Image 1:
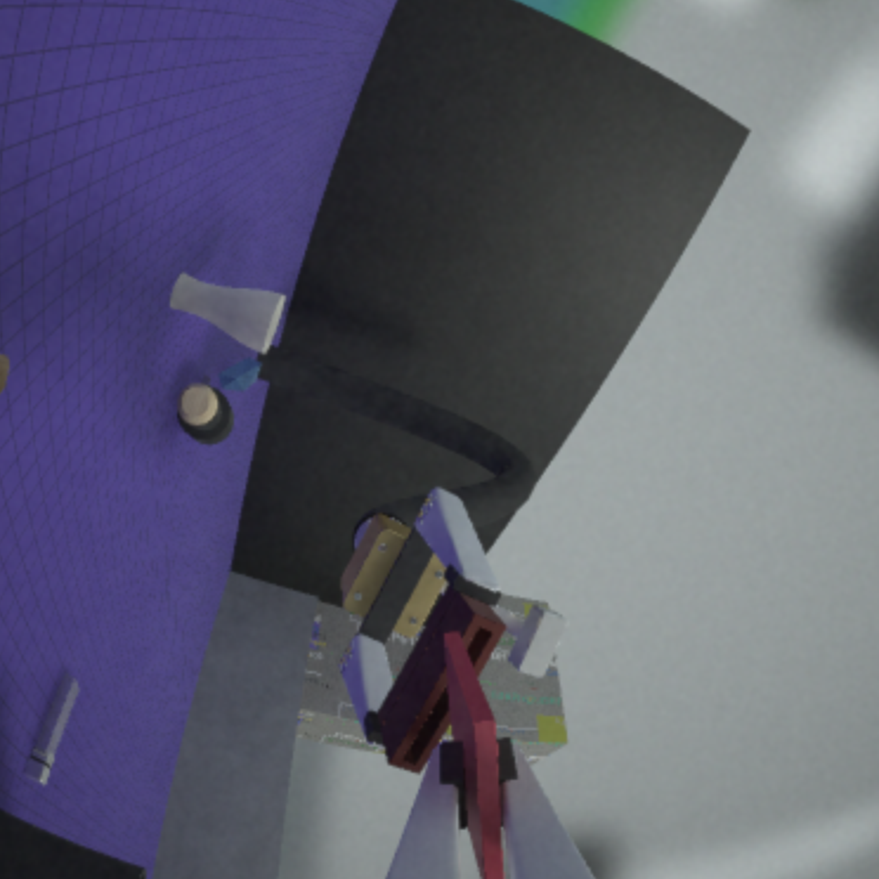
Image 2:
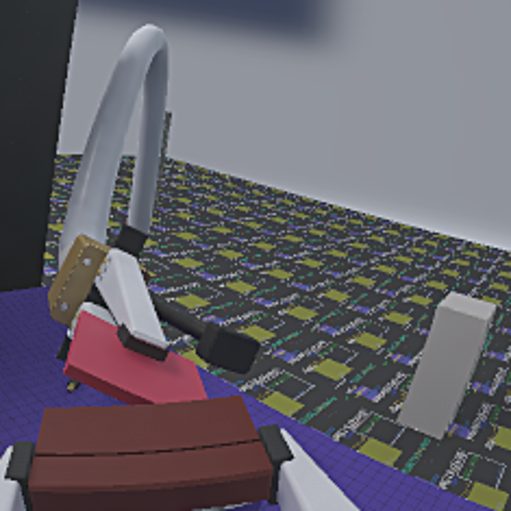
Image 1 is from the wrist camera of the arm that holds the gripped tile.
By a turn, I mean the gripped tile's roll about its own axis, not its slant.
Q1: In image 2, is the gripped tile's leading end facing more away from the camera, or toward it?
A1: toward
